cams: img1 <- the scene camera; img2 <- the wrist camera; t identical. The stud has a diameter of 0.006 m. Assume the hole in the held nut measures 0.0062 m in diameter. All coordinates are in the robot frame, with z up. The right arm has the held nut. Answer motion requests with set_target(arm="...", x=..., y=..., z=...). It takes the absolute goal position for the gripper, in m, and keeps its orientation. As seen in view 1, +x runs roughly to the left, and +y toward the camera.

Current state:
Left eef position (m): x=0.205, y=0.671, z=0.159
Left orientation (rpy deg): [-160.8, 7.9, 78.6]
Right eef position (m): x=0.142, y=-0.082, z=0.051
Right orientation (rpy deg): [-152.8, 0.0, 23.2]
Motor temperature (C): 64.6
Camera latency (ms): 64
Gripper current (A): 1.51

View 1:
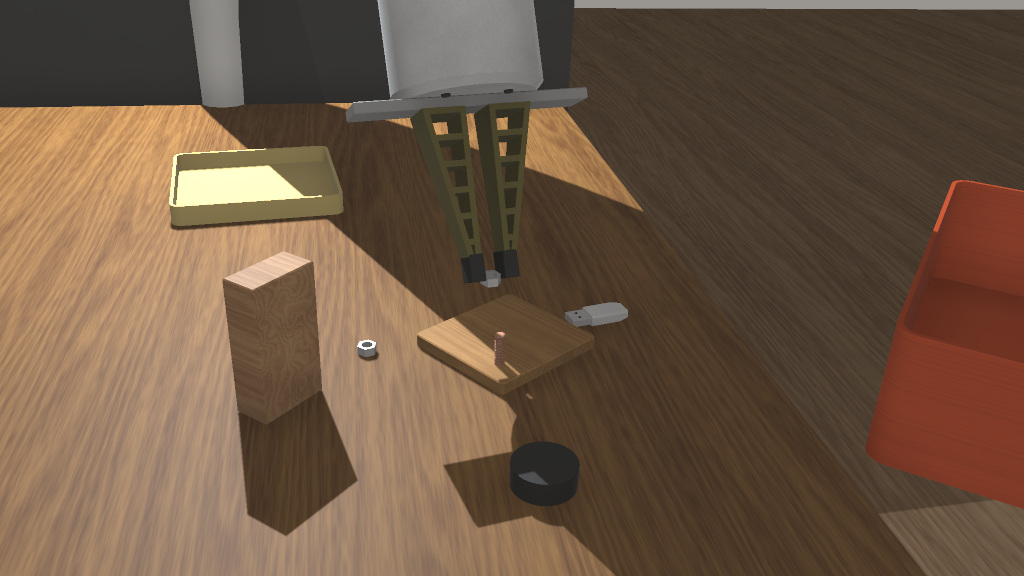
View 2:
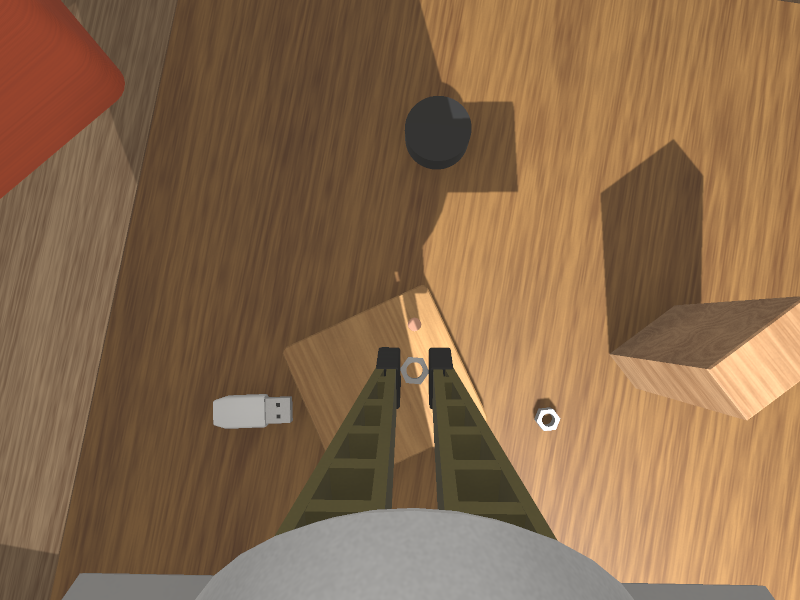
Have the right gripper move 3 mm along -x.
set_target(arm="right", x=0.139, y=-0.082, z=0.051)
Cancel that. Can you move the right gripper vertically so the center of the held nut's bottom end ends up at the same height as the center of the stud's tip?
set_target(arm="right", x=0.142, y=-0.082, z=0.029)
